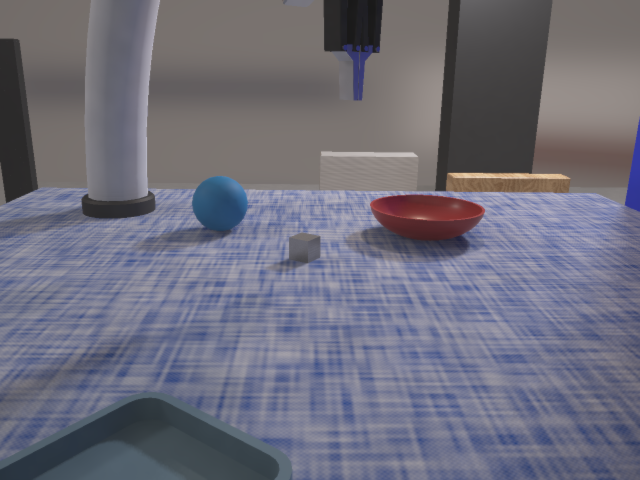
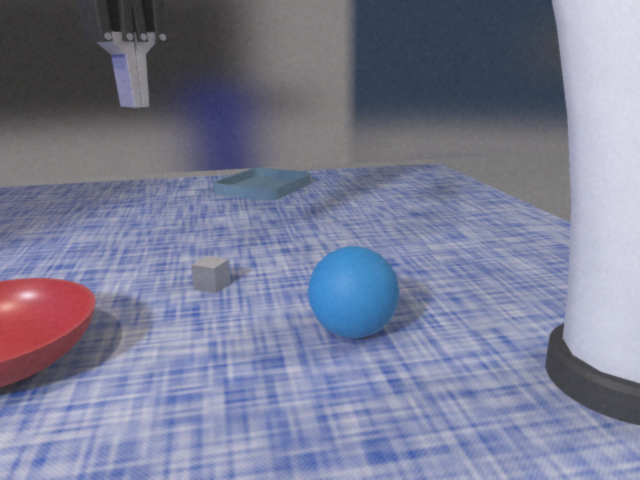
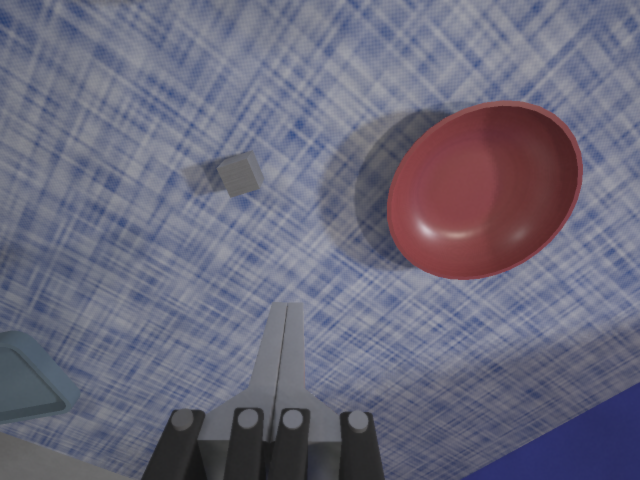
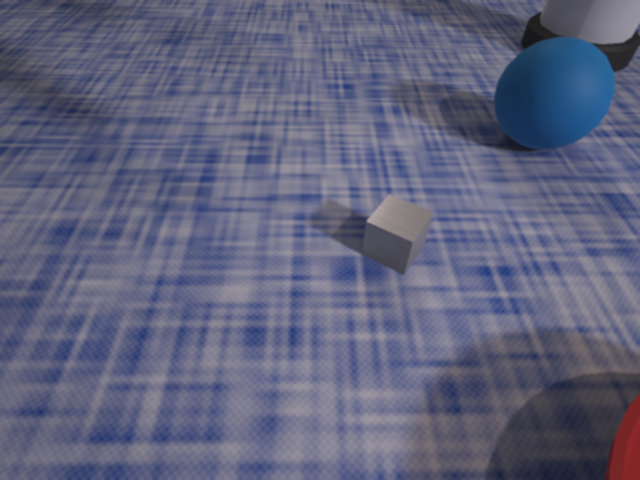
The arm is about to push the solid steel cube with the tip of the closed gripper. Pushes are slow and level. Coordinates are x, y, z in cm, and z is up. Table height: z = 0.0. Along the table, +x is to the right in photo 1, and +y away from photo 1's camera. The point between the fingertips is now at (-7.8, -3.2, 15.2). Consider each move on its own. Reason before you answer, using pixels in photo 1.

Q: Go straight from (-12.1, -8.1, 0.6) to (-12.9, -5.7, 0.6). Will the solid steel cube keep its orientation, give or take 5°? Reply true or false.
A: Center of mass: (304, 247)
Path: (301, 262) to (294, 254)
Looking along the push, its line passes 1.1 cm left of the center of mass.
Pushing on the left turns it clockwise.
Answer: false

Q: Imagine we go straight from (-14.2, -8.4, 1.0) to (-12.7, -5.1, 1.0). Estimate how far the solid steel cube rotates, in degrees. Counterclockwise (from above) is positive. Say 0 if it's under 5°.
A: Center of mass: (304, 247)
Path: (279, 259) to (297, 248)
Looking along the push, its line passes 0.7 cm left of the center of mass.
Pushing on the left turns it clockwise.
Answer: -19

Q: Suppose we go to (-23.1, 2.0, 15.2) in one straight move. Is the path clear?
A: Path of the gripper's tip: (350, 99) to (199, 95)
Height above the table: 15.2 cm to 15.2 cm
Nothing is in the way.
Answer: Yes

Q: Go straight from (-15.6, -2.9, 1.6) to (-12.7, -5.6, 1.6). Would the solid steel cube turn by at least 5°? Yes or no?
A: Center of mass: (304, 247)
Path: (269, 235) to (296, 243)
Looking along the push, its line passes 0.8 cm right of the center of mass.
Pushing on the right turns it counterclockwise.
Answer: Yes

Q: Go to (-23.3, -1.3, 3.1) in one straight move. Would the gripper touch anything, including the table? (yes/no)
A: Path of the gripper's tip: (350, 99) to (196, 216)
Height above the table: 15.2 cm to 3.1 cm
Nothing is in the way.
Answer: no

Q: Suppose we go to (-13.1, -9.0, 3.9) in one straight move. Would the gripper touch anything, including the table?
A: Path of the gripper's tip: (350, 99) to (291, 230)
Height above the table: 15.2 cm to 3.9 cm
Nothing is in the way.
Answer: No.
